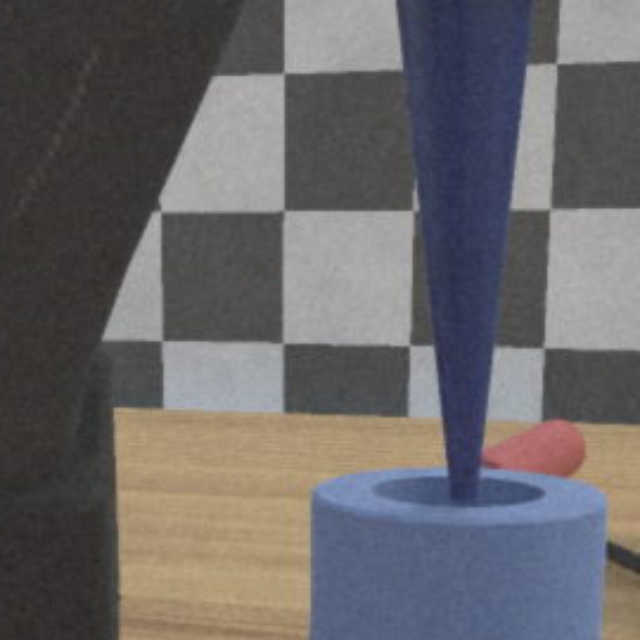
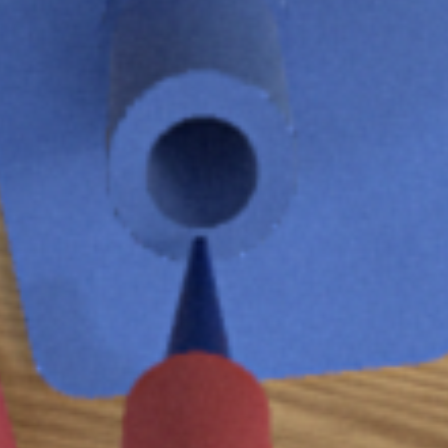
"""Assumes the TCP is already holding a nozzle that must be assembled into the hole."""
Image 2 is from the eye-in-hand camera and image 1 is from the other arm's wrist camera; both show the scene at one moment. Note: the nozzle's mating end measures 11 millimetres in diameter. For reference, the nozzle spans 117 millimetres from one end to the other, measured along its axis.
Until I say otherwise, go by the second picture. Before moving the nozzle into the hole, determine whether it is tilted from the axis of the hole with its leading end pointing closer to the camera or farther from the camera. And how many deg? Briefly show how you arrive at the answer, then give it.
If it were straight, the nozzle would be seen about 27° from end-on
It's seen about 28° from end-on
Its back end leans 28 - 27 = 1° farther from the camera, so its leading end points closer to the camera
Answer: closer, 1 degree
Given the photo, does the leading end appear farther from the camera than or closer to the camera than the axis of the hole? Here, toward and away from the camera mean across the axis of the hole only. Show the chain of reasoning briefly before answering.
The second picture: leading end at [199, 242], hole at [201, 174]
The first picture: leading end at [463, 498], hole at [457, 490]
Let g be the gap along the axis, d the offset away from the second picture's camera, and s the offset to the right in the second picture
s ≈ -0.8 mm
In the second picture it looks 8.9 mm out along the axis: 0.41 g + 0.91 d = 8.9
In the first picture it looks -0.7 mm out along the axis: 0.98 g - 0.18 d + 0.02 s = -0.7
Solving: g = 1.0 mm, d = 9.3 mm
Answer: farther
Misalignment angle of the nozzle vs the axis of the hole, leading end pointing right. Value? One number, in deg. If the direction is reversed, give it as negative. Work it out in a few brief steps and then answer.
Leading end at [199, 242]
30 mm back along its center line: [197, 361]
If it were straight, that would be at [205, 355]
The difference has a component of 8.0 px left
At about 7.83 px/mm, that's 8.0 / 7.83 = 1.0 mm
Its back end leans asin(1.0 / 30) = 2° that way, so its leading end points right
Answer: +2
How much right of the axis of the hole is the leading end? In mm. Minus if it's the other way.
-0.8
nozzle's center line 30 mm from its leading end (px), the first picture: [464, 129]
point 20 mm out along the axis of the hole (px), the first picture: [465, 266]
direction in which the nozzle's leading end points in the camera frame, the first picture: [0.04, 0.97, 0.25]
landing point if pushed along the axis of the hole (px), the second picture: [199, 239]
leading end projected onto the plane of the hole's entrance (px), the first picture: [463, 510]
